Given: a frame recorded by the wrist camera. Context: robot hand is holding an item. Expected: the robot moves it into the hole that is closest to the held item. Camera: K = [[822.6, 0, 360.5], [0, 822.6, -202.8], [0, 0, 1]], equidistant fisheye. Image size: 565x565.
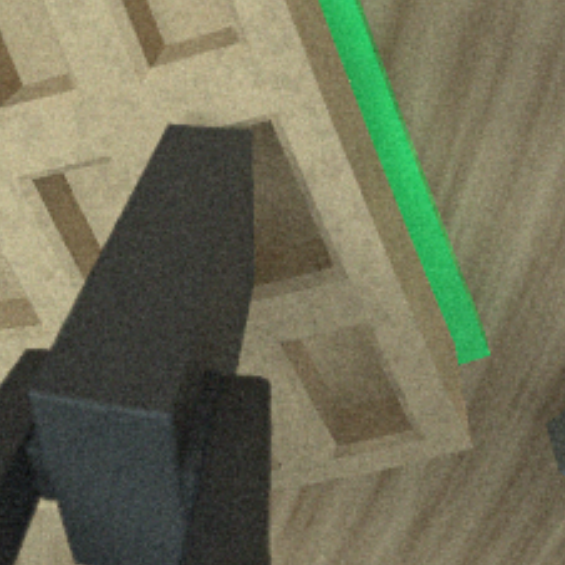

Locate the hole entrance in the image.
(258, 214)
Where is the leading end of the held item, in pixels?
(212, 203)
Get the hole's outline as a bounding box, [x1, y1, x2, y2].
[180, 124, 334, 293]
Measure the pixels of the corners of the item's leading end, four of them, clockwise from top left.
(168, 122), (252, 128), (255, 277), (177, 270)
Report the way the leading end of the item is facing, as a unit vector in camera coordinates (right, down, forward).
[-0.01, -0.03, 1.00]
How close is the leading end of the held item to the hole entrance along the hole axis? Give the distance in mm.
6.6 mm
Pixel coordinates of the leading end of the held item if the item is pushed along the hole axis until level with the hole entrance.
(218, 185)
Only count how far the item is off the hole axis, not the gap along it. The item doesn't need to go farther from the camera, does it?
Yes, it does.
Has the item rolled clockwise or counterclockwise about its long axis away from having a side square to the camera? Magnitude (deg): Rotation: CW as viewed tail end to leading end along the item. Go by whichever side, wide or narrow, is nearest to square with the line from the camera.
17 degrees counterclockwise
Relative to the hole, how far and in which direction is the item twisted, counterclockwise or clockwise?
It's twisted 21° clockwise.
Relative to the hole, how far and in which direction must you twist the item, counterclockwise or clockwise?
Twist it 21° counterclockwise.
